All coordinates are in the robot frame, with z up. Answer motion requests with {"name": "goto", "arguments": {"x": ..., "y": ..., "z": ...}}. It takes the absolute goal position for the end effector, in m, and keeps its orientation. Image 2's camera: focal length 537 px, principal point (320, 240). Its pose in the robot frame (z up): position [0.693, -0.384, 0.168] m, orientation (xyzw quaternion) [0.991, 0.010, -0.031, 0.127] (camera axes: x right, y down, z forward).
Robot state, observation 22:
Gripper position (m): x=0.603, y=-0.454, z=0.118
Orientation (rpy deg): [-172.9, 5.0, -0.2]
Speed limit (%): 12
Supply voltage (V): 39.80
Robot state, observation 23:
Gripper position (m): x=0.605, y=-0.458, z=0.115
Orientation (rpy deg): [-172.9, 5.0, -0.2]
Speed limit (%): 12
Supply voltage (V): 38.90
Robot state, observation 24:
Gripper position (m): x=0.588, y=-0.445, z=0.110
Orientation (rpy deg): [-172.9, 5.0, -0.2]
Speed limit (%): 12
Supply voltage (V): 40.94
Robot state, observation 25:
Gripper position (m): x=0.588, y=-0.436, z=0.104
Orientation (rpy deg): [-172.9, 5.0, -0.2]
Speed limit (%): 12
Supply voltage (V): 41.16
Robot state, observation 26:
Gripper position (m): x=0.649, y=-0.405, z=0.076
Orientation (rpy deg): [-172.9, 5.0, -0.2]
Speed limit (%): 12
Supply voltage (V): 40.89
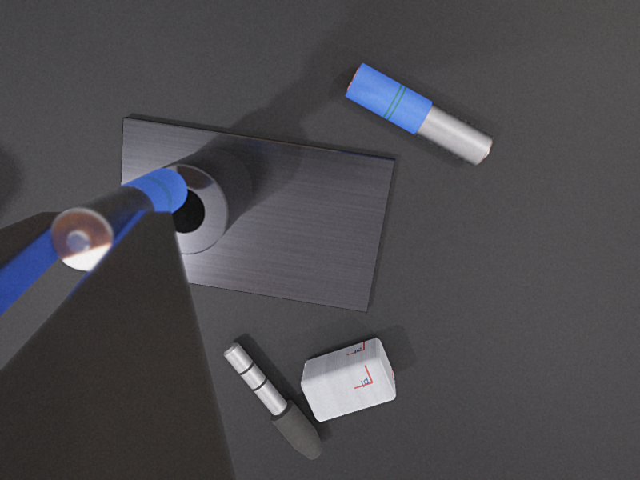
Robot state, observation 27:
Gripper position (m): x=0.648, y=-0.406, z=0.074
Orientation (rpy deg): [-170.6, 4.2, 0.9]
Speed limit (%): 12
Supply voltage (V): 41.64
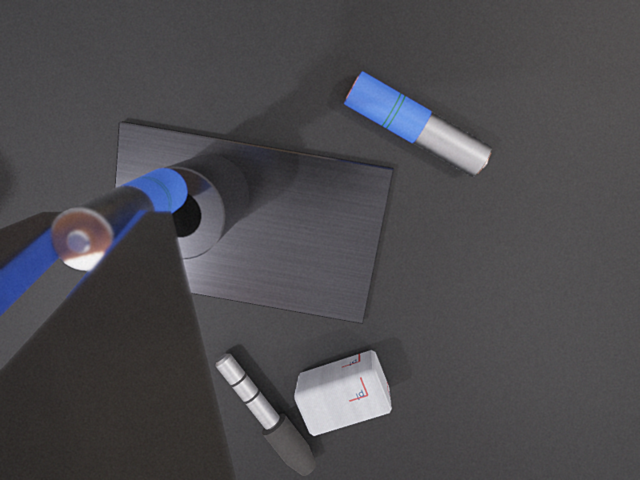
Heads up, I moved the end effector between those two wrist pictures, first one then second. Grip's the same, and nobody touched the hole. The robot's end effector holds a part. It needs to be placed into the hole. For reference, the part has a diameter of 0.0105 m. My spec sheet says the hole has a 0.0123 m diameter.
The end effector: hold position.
{"name": "goto", "arguments": {"x": 0.648, "y": -0.406, "z": 0.074}}
